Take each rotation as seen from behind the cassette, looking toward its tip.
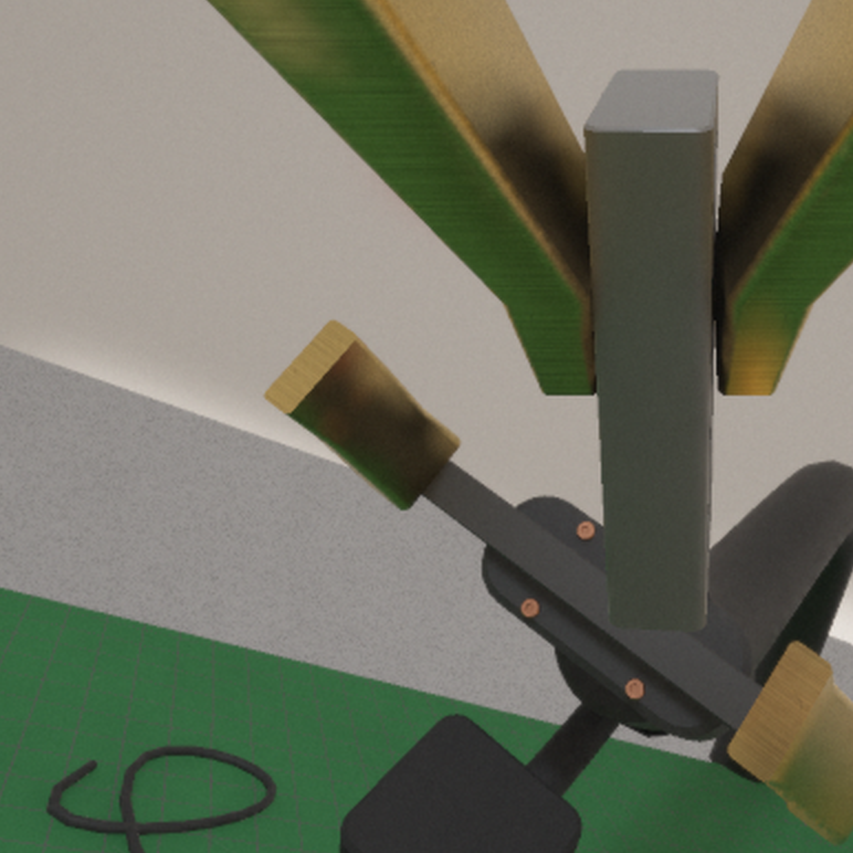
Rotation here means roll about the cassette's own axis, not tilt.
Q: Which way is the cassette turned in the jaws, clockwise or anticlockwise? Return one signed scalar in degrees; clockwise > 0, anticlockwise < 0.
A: 5
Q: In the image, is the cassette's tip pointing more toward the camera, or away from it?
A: Away
